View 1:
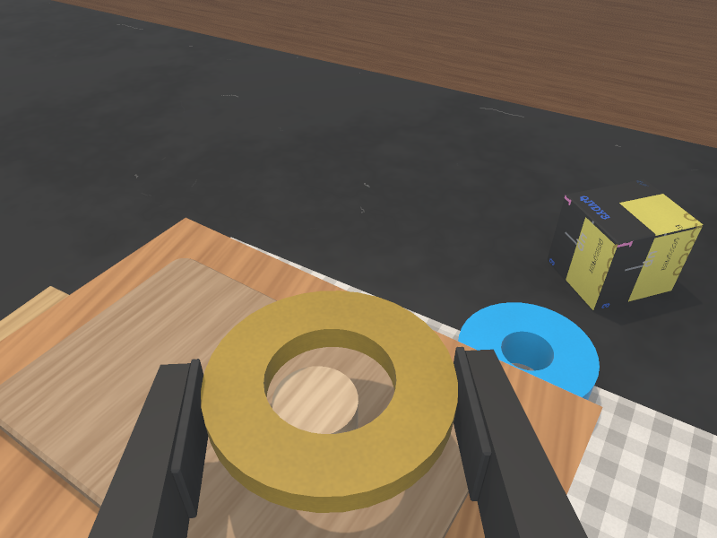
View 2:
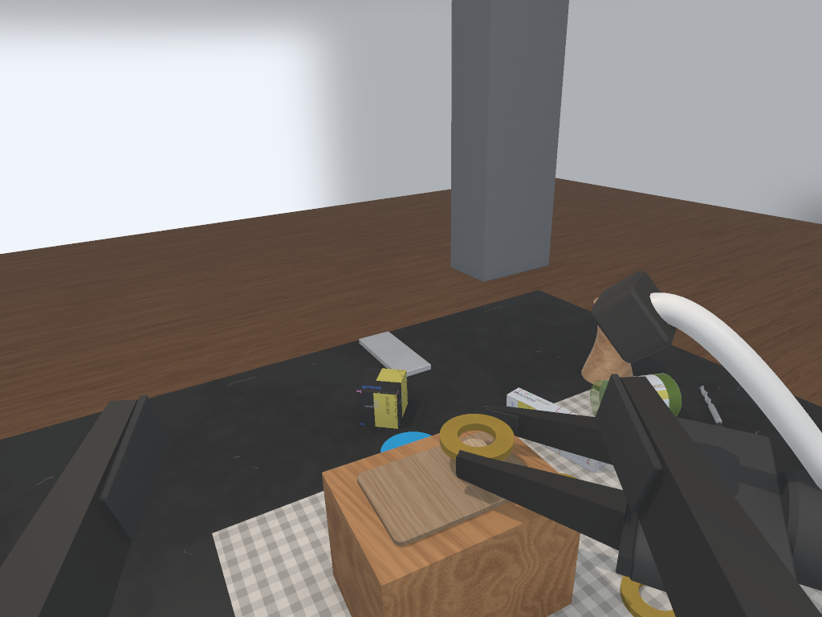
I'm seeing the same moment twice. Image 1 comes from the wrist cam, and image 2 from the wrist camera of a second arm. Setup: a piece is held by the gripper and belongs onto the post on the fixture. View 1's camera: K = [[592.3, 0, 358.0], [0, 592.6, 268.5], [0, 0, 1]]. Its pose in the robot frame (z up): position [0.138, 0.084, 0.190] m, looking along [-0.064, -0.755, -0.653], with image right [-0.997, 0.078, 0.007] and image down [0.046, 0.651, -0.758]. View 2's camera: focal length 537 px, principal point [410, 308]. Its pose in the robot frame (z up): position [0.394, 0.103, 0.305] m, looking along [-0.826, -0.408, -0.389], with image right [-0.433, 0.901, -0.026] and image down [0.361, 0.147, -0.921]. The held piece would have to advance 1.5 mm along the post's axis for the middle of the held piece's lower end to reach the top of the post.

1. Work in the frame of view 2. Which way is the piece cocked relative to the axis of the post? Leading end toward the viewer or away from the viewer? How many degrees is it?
0°
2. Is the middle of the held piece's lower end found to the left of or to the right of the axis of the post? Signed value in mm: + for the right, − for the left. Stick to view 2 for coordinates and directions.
1.2
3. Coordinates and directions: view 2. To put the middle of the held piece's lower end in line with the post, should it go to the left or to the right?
left
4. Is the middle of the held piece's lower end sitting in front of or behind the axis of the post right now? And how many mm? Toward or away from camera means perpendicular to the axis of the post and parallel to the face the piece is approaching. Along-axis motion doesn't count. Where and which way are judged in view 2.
behind, 2.6 mm
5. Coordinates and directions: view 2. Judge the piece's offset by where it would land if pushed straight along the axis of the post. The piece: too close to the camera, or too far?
Too far
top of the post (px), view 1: [315, 399]
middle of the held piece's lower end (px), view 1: [330, 395]
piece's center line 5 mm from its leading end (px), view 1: [330, 377]
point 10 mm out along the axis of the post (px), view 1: [312, 364]
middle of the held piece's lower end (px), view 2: [476, 441]
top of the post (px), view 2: [474, 446]
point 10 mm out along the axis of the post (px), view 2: [474, 432]
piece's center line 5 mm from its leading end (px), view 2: [476, 435]
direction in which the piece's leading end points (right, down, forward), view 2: [0.03, 0.92, 0.39]
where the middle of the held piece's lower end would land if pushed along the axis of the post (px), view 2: [476, 443]
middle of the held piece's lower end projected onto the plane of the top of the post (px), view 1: [331, 400]
